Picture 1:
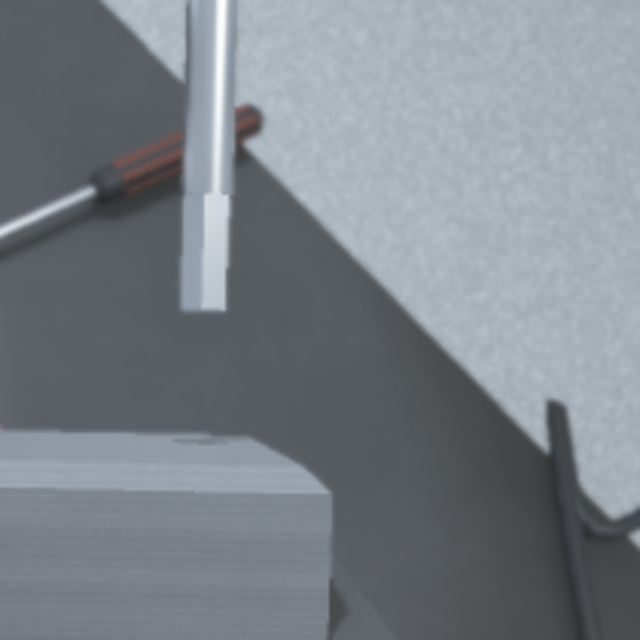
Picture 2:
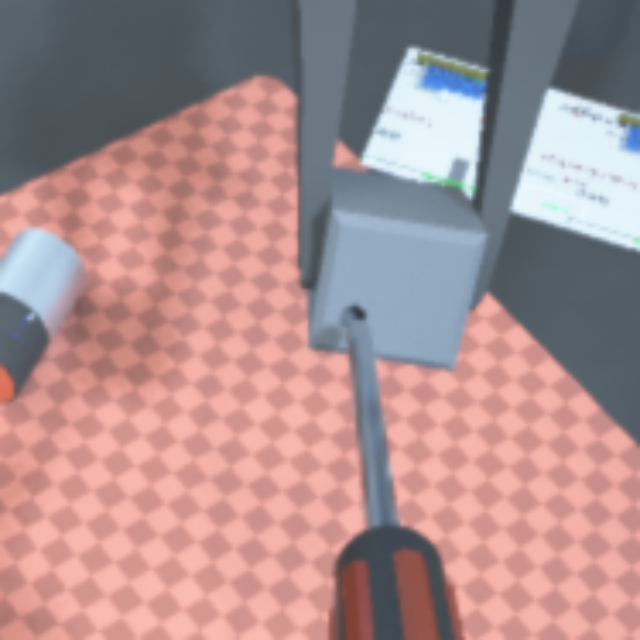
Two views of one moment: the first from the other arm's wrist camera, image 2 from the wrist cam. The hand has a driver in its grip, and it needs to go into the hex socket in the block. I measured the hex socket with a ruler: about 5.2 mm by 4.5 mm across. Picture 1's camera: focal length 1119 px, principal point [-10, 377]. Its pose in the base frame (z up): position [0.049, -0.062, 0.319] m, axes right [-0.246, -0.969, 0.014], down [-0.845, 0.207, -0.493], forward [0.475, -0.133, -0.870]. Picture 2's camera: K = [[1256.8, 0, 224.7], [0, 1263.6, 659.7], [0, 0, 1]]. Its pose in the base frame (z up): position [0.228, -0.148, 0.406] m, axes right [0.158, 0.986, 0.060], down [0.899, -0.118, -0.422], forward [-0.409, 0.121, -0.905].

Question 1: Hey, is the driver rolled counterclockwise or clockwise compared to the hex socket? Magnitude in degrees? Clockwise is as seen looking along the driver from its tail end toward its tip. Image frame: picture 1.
Unclear from this view: somewhere between 30° clockwise and 2° clockwise. A closer look or another angle would help.

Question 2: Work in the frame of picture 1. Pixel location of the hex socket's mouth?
[199, 441]

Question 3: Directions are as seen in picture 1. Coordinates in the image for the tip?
[203, 312]

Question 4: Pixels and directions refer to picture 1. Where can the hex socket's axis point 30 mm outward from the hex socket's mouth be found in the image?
[209, 96]

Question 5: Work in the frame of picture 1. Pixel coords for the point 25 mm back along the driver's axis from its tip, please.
[211, 18]

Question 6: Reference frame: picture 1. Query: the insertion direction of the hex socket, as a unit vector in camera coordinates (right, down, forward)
[-0.02, 1.00, 0.06]

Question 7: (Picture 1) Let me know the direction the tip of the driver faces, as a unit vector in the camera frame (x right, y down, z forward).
[-0.02, 1.00, 0.06]

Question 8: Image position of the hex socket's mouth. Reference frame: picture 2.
[353, 318]

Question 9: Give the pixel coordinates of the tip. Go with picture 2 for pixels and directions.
[358, 330]

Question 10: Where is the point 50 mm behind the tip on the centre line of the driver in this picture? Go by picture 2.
[372, 443]

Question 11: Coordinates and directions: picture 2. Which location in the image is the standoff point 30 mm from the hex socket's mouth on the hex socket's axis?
[359, 375]

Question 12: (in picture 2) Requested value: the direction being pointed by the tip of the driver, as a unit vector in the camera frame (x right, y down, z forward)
[0.05, -0.53, 0.85]

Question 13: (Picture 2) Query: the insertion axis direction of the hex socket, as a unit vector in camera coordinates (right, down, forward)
[0.05, -0.53, 0.85]

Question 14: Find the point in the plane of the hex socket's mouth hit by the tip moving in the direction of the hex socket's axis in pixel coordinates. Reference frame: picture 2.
[355, 311]

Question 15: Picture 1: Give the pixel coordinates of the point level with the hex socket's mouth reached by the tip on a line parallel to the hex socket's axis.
[199, 442]
